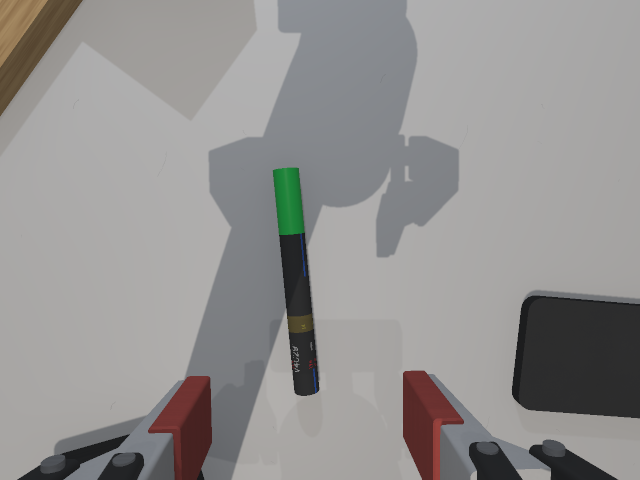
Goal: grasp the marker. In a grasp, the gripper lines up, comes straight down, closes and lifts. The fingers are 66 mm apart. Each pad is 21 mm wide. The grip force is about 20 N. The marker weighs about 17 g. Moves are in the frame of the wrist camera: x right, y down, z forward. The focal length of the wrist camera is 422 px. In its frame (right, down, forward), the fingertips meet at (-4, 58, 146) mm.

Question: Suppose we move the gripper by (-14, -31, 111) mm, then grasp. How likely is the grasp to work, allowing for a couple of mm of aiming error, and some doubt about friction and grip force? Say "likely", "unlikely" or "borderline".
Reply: unlikely

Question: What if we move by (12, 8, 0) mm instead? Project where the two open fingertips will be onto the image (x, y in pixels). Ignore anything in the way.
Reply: (247, 433) and (438, 427)

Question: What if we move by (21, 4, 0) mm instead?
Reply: (273, 420) and (463, 415)

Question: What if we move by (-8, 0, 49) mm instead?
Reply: (221, 367) and (365, 363)

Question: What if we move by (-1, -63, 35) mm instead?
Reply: (231, 229) and (385, 227)
